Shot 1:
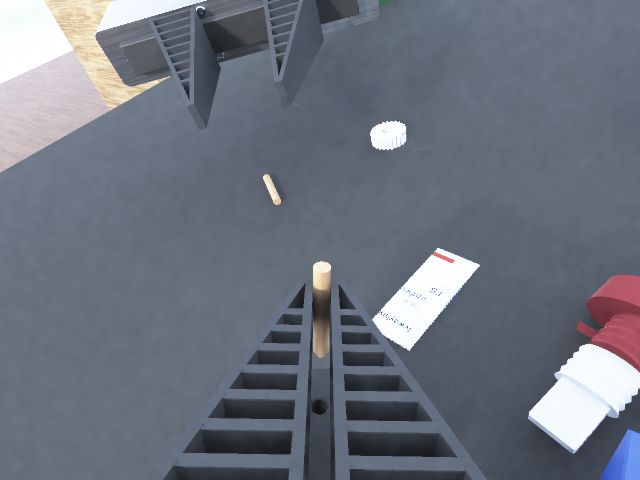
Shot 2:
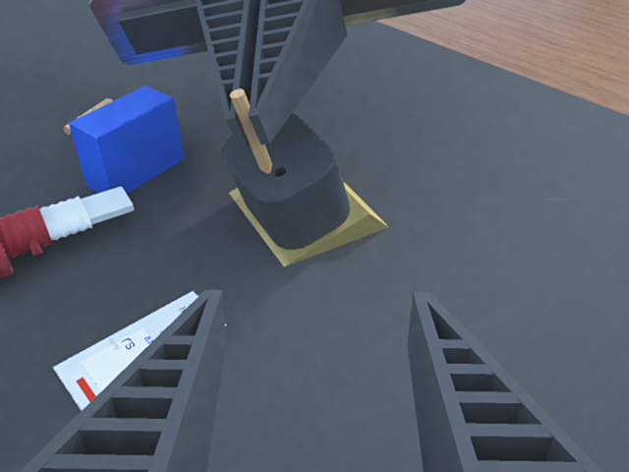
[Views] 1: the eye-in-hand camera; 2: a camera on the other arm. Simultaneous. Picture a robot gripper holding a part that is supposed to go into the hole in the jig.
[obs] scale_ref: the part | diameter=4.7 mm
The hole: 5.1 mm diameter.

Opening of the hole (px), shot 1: (319, 406)
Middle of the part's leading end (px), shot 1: (321, 355)
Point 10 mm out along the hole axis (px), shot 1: (319, 384)
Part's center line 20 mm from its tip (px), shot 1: (321, 308)
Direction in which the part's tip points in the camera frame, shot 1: [-0.01, 0.82, 0.57]
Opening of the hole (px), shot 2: (279, 171)
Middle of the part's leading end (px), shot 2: (268, 171)
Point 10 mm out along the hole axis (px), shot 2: (272, 152)
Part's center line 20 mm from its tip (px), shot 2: (251, 129)
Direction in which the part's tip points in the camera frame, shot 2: [0.24, 0.65, 0.72]
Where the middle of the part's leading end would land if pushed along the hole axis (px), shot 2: (276, 191)
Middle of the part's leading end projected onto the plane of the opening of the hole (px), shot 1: (320, 377)
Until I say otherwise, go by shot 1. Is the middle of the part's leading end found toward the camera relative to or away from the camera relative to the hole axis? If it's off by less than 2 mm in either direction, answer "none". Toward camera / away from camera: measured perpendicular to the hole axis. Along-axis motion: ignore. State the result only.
Away
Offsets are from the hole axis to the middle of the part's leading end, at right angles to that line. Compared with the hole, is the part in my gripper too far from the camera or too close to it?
It's too far from the camera.
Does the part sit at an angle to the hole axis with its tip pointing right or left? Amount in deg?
0°
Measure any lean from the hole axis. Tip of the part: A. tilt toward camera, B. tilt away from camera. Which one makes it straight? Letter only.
A
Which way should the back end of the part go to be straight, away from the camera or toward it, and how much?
Away from the camera, 2 degrees.
